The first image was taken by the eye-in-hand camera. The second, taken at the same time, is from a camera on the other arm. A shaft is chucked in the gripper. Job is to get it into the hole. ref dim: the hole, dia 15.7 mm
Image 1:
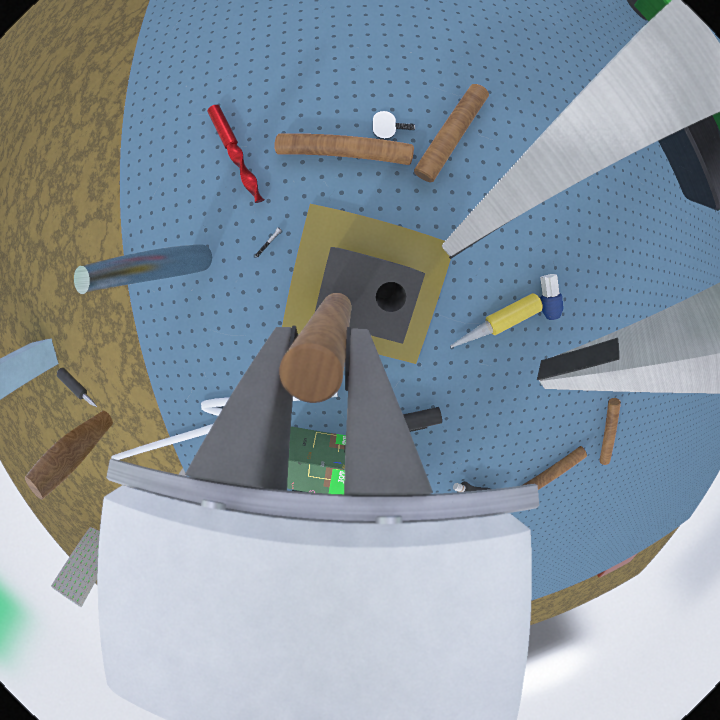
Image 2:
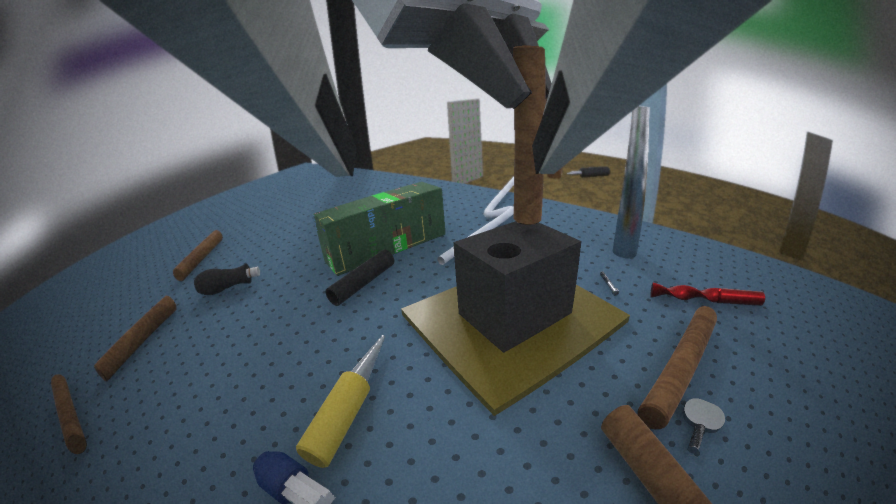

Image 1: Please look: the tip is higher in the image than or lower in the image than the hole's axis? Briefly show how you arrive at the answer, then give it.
Tip at (336, 307), hole at (391, 296)
Gap along the axis ≈ 4.9 mm
Pushed straight in, it lands at (337, 305)
Its miss has a component of 8.3 px down in the image
Scale that way ≈ 1.93 px/mm
Offset = 8.3 / 1.93 = 4.3 mm
Answer: Lower
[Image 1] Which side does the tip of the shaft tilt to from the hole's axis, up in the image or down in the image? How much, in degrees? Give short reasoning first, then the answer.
Tip at (336, 307)
50 mm back along its center line: (326, 333)
If it were straight, that would be at (326, 336)
The difference has a component of 2.6 px up in the image
At about 2.86 px/mm, that's 2.6 / 2.86 = 0.9 mm
Its rear end leans asin(0.9 / 50) = 1° that way, so its tip points down in the image
Answer: 1° down
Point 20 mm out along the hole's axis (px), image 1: (395, 304)
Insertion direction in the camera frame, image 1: [0.00, -0.36, 0.93]
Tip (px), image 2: (527, 219)
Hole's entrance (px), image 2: (504, 250)
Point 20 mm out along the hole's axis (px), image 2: (503, 209)
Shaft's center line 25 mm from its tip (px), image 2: (528, 173)
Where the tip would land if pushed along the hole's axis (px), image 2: (527, 228)
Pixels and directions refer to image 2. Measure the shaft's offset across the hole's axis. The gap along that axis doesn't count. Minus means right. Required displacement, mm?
11.1 mm
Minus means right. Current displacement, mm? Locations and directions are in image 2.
-11.1 mm
